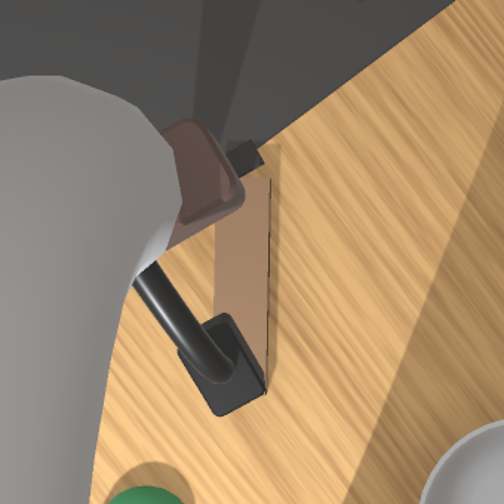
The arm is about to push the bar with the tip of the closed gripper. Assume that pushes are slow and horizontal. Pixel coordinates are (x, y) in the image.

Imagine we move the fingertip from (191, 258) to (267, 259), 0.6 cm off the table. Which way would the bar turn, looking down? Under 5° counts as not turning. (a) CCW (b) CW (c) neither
b
